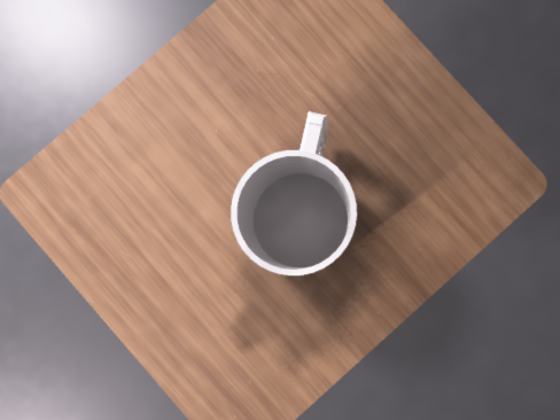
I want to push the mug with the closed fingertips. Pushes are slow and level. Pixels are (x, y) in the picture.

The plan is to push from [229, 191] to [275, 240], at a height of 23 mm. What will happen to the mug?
It slides, and turns counterclockwise by about 40° (seen from above).
